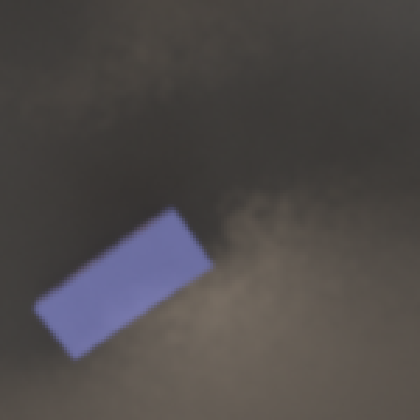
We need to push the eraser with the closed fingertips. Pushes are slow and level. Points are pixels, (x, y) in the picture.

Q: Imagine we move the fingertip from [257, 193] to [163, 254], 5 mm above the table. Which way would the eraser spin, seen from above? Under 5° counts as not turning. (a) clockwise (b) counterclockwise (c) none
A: c
